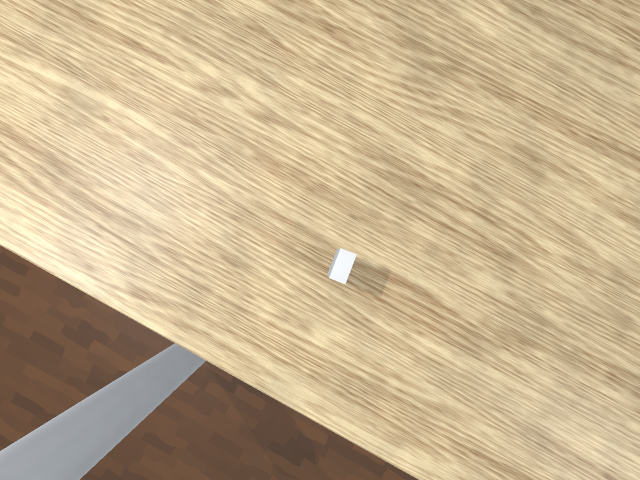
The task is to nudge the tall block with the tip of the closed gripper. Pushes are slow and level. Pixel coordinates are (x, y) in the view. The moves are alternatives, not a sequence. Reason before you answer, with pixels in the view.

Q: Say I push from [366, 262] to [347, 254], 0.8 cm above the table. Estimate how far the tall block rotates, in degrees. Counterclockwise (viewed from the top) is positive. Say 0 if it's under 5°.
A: Center of mass: [340, 264]
Looking along the push, its line passes 1.2 cm right of the center of mass.
Pushing on the right turns it counterclockwise.
Answer: 24

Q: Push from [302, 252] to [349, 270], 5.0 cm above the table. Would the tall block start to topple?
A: Center of mass: [340, 264]
The push is 5.0 cm up, and the edge of the base is 0.8 cm past the center of mass.
Tipping takes table friction over about 0.2, and most tables have more.
Answer: Yes.

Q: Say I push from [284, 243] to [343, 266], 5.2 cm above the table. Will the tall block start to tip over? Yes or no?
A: Center of mass: [340, 264]
The push is 5.2 cm up, and the edge of the base is 0.7 cm past the center of mass.
Tipping takes table friction over about 0.1, and most tables have more.
Answer: Yes

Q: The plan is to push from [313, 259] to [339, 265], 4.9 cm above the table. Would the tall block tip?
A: Center of mass: [340, 264]
The push is 4.9 cm up, and the edge of the base is 0.8 cm past the center of mass.
Tipping takes table friction over about 0.2, and most tables have more.
Answer: Yes
